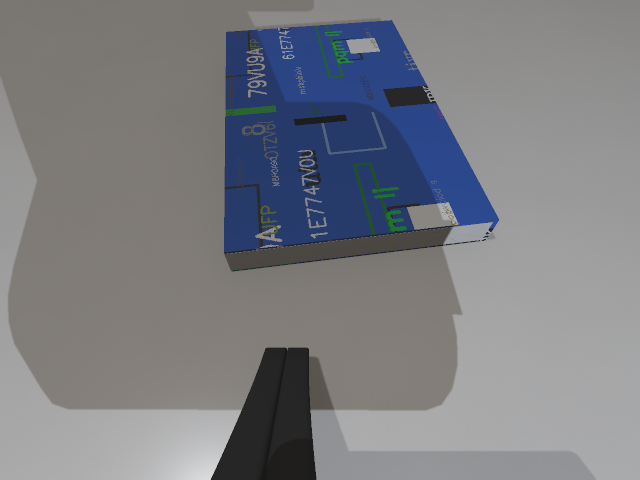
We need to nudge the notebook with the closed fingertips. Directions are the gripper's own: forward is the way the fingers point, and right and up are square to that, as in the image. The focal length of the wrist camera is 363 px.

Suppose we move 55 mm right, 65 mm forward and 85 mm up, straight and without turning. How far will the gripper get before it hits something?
All the way
